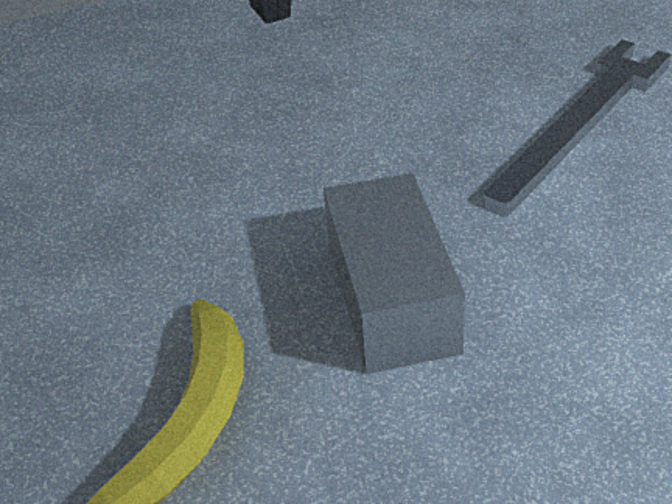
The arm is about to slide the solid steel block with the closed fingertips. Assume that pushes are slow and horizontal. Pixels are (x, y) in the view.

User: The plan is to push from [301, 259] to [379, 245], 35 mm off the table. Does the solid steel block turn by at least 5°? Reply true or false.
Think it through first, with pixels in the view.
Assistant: In the view, it goes mostly right.
The center of mass is at [391, 268]. Projected to the push's height, it's at [390, 256].
The push's line passes above the center of mass.
Pushing right, above the center of mass, turns it clockwise.
Answer: true
